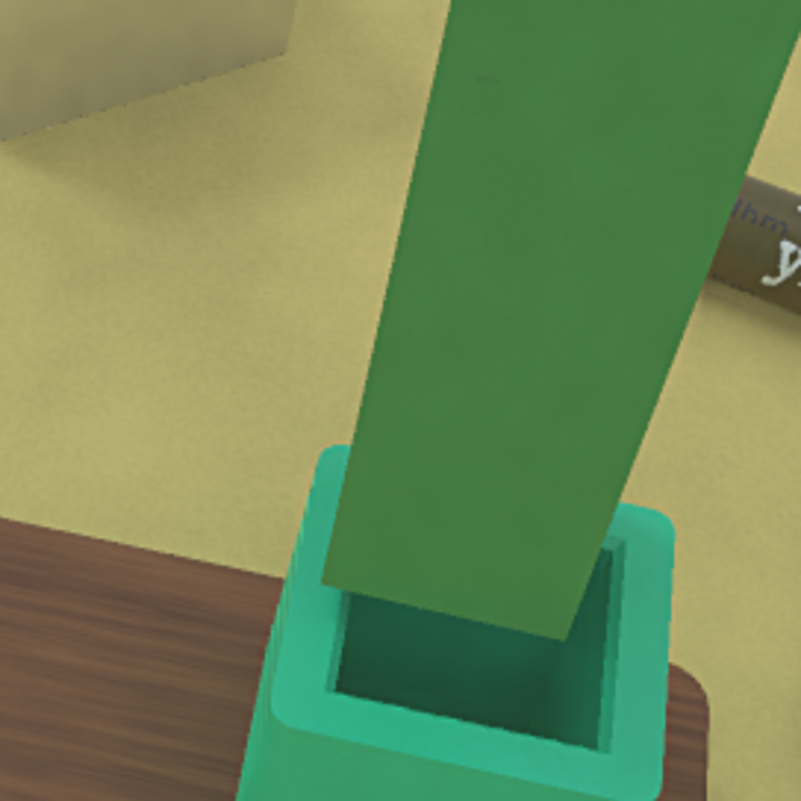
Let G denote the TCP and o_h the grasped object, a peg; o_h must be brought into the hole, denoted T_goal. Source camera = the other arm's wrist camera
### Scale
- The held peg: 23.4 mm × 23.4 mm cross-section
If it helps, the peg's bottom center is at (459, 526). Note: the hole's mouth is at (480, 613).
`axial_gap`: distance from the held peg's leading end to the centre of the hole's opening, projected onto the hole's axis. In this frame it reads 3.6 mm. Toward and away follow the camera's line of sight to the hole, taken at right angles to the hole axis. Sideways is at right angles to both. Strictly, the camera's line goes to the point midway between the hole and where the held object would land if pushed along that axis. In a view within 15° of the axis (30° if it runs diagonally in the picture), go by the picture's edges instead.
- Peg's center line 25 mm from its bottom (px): (517, 332)
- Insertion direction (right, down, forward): [-0.04, 0.56, 0.82]
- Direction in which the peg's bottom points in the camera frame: [-0.02, 0.61, 0.79]
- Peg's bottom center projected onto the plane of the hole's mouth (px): (450, 549)
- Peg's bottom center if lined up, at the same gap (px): (489, 590)

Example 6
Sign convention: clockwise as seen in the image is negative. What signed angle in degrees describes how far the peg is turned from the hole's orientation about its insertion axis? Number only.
-3

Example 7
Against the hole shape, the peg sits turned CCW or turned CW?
CW

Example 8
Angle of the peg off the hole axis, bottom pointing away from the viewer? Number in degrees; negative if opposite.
-2

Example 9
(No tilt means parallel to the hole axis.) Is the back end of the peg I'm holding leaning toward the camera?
No.

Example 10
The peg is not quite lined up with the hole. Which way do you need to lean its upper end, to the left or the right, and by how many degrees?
To the right, 3°

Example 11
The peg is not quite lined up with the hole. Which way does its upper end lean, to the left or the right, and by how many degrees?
To the left, 3°

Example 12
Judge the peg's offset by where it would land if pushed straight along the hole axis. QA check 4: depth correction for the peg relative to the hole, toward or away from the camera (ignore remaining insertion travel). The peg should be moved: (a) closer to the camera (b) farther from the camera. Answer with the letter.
a

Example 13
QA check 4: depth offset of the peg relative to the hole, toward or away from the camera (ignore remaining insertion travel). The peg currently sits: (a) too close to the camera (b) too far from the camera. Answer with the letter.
b

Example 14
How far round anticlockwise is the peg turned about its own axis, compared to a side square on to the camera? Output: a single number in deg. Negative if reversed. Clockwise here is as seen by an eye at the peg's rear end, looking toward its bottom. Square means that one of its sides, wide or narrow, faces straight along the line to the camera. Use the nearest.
3
